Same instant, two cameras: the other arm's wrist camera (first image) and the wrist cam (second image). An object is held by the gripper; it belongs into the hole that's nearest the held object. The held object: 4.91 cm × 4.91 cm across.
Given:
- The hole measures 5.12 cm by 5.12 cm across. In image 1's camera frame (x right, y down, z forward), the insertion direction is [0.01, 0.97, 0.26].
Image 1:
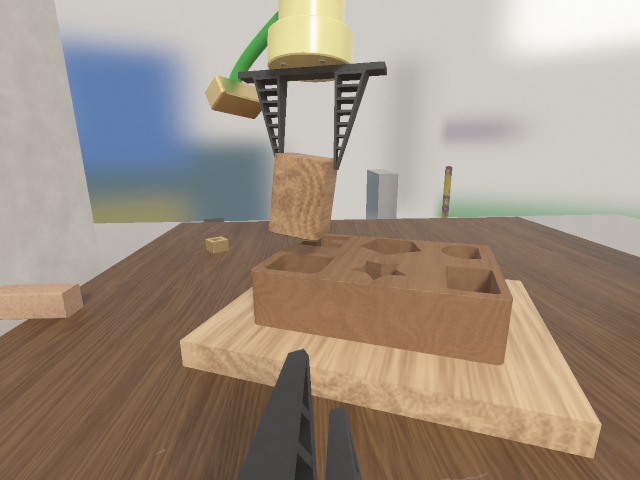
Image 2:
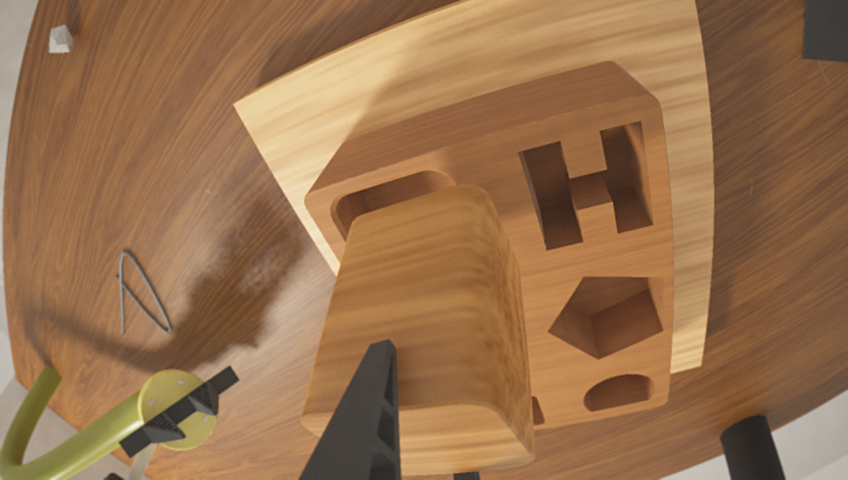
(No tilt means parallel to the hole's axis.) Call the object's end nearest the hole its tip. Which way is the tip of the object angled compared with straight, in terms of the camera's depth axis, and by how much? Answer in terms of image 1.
Away from the camera, 3°
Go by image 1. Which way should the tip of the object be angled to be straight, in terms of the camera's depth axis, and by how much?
Toward the camera, 3°
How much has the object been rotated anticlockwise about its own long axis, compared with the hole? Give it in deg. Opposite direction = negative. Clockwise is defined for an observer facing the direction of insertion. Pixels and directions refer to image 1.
+2
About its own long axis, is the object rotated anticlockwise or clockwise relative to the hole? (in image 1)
Anticlockwise
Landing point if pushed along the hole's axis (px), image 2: (444, 212)
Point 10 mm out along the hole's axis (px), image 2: (403, 251)
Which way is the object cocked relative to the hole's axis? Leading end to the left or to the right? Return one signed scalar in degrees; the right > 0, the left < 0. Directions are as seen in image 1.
-7
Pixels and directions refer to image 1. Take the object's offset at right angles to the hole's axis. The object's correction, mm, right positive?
-1 mm
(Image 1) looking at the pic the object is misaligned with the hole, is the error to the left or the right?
to the right
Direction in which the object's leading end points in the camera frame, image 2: [0.06, -0.69, 0.72]
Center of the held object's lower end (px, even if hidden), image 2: (438, 250)
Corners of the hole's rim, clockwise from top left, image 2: (326, 202), (443, 166), (485, 269), (379, 291)
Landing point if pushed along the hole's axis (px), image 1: (300, 254)
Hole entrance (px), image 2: (407, 236)
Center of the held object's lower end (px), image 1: (300, 230)
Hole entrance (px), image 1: (299, 261)
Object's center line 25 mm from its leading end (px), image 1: (302, 205)
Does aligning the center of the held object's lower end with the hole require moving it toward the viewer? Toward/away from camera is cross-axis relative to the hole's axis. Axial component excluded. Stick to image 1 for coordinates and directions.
Yes
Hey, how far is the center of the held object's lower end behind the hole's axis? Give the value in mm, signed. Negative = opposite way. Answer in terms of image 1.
+20
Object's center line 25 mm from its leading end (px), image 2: (434, 308)
